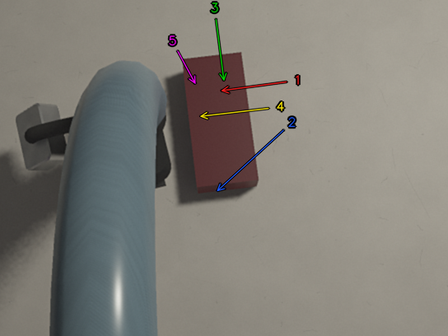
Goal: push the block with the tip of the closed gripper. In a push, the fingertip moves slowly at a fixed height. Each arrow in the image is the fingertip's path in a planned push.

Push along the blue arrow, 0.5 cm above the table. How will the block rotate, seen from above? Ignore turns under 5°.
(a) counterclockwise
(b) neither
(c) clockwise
c
